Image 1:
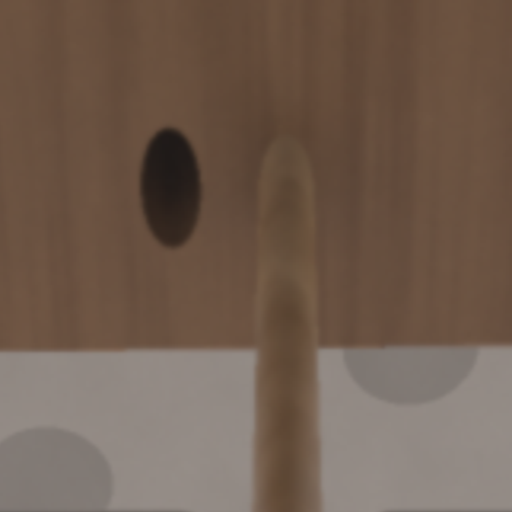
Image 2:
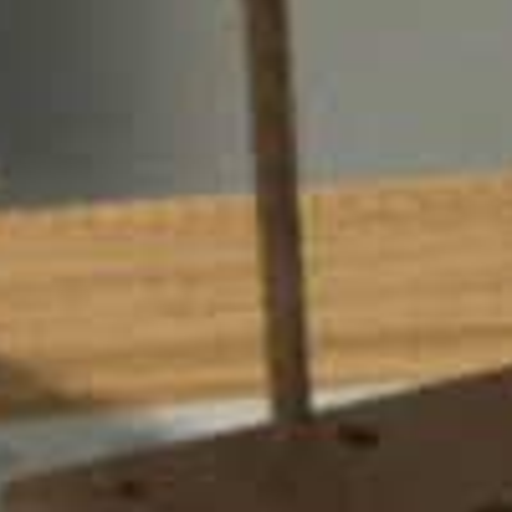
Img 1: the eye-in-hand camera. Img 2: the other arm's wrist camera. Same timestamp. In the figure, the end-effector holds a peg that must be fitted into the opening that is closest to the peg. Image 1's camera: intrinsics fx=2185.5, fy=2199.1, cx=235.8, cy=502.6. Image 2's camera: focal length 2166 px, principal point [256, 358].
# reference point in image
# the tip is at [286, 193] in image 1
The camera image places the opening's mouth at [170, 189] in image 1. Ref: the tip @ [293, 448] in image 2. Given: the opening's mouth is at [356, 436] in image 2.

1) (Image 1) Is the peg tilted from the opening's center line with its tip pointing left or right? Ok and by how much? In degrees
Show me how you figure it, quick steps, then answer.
Tip at [286, 193]
30 mm back along its center line: [287, 467]
If it were straight, that would be at [297, 488]
The difference has a component of 11.3 px left
At about 22.27 px/mm, that's 11.3 / 22.27 = 0.5 mm
Its tail end leans asin(0.5 / 30) = 1° that way, so its tip points right
Final answer: right, 1 deg

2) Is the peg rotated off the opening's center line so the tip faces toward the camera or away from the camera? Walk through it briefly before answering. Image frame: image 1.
Tip at [286, 193]
30 mm back along its center line: [287, 467]
If it were straight, that would be at [297, 488]
The difference has a component of 19.9 px toward the camera
At about 18.78 px/mm, that's 19.9 / 18.78 = 1.1 mm
Its tail end leans asin(1.1 / 30) = 2° that way, so its tip points away from the camera
Final answer: away

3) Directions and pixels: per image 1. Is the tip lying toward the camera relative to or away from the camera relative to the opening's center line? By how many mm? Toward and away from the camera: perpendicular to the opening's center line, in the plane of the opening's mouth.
away, 0.1 mm
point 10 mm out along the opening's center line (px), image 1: [165, 272]
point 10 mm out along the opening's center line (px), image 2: [347, 335]
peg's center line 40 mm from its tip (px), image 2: [265, 23]
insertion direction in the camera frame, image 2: [0.09, 0.96, 0.28]
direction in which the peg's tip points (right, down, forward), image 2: [0.07, 0.95, 0.31]
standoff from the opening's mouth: 0.3 mm
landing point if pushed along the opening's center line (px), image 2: [293, 450]
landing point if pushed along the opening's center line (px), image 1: [286, 191]

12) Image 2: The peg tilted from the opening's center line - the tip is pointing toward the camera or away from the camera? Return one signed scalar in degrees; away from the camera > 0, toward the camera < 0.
1
